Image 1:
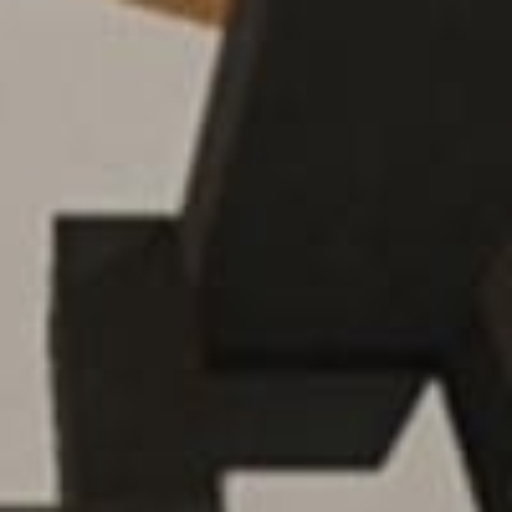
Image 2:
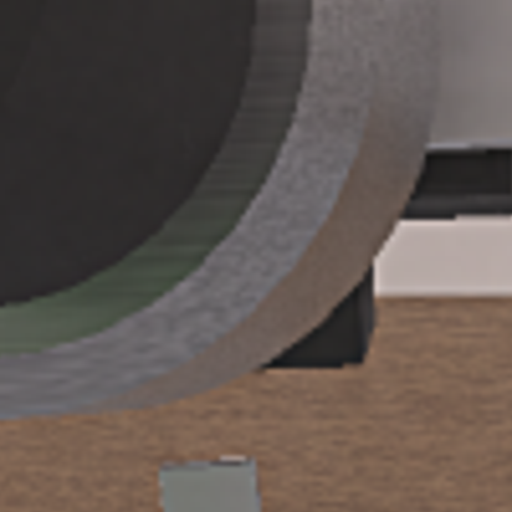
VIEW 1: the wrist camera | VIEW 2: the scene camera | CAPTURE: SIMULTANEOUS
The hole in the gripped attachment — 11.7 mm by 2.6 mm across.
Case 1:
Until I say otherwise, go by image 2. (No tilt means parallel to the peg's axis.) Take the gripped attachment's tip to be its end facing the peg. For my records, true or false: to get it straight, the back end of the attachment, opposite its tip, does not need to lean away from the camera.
False
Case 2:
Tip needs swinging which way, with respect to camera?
Toward the camera.
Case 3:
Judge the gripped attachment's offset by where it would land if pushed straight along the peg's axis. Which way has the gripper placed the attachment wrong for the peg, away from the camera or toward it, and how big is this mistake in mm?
Toward the camera, 1.6 mm.
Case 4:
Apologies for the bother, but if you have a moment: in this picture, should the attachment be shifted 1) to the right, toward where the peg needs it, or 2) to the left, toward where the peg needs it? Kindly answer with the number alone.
2
